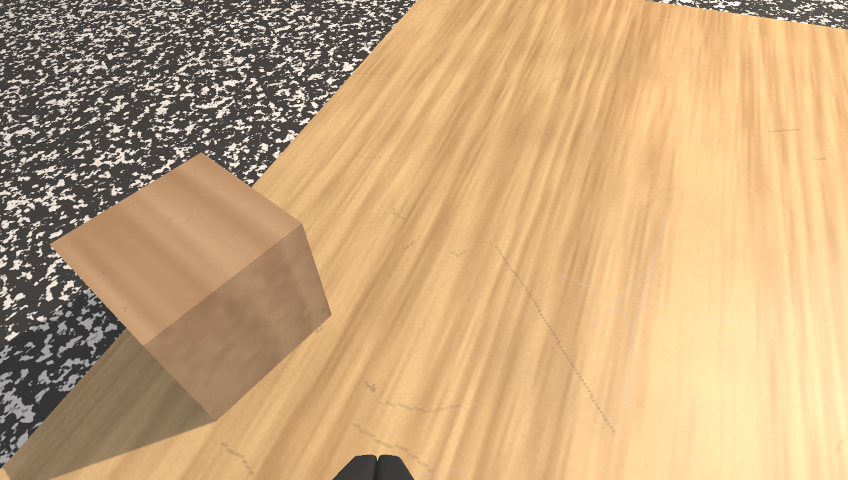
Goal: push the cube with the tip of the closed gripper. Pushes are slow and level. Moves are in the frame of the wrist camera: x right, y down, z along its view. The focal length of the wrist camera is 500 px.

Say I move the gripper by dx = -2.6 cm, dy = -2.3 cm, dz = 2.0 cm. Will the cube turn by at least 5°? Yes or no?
Yes

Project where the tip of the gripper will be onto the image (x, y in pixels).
(260, 309)

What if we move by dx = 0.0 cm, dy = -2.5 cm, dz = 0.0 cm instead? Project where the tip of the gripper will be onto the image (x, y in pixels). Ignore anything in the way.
(378, 313)

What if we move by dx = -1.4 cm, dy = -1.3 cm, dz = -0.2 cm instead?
(290, 391)
